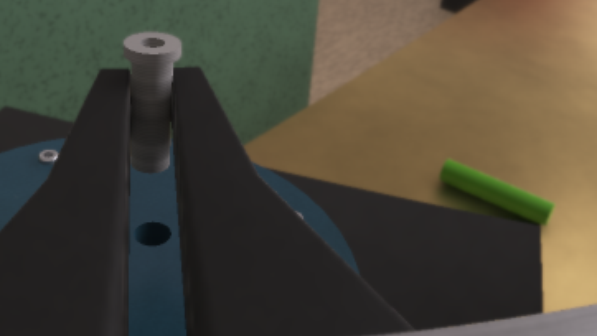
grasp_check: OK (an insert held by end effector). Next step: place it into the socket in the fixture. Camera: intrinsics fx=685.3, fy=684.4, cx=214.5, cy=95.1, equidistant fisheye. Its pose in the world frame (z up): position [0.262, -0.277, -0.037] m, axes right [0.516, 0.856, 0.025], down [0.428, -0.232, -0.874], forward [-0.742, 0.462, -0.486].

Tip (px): x=150, y=162
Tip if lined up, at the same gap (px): x=150, y=163
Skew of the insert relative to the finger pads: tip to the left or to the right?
Left
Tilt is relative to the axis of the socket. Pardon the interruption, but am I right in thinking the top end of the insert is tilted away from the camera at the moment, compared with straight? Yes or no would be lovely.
Yes
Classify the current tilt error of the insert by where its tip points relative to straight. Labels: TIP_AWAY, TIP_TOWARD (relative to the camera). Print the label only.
TIP_TOWARD
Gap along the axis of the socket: 16.4 mm
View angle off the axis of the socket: 49 degrees
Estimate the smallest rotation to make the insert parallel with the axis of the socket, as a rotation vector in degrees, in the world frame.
[3, 1, 0]
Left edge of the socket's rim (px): x=133, y=234
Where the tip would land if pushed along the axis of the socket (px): x=152, y=233
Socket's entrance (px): x=152, y=233
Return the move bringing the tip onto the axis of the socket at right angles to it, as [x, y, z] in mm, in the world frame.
[0.1, 0.0, 0.0]
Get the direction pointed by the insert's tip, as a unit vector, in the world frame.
[0.02, -0.05, -1.00]
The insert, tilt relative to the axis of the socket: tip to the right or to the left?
Left
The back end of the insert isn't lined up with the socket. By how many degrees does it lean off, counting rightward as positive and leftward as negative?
+2°
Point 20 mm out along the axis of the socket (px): x=149, y=146
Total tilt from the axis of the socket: 3 degrees
